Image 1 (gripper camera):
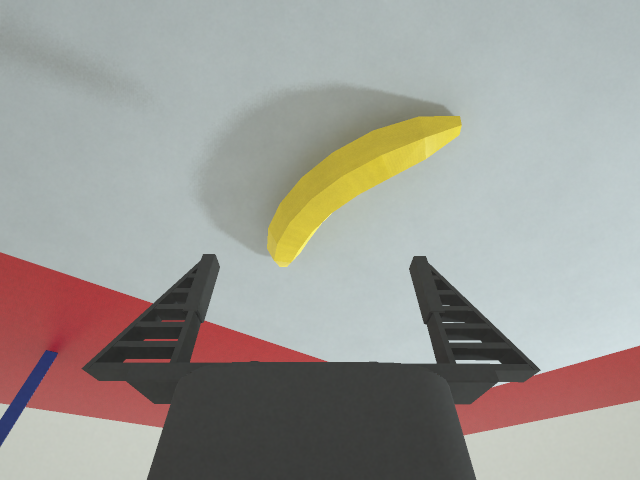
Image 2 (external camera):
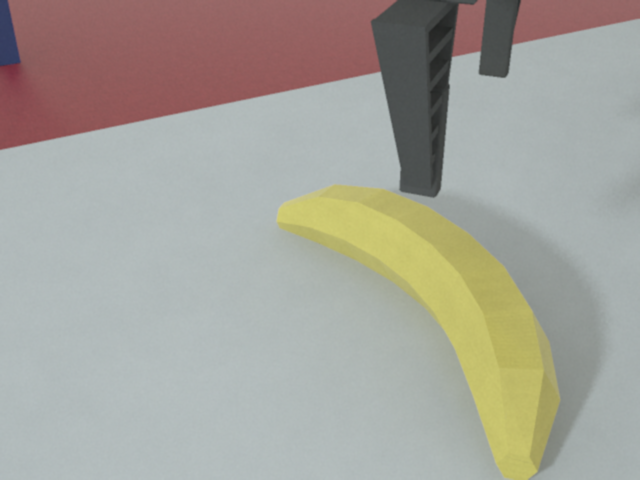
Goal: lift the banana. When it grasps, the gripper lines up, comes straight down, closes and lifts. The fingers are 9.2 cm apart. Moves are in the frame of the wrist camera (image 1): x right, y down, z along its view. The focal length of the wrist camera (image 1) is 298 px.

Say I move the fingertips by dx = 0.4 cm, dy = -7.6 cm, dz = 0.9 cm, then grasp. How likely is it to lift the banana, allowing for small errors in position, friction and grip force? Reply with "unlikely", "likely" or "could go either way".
unlikely

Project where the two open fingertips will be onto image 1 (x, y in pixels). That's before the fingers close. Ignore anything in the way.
(233, 109) and (413, 112)

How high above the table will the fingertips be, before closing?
0.7 cm
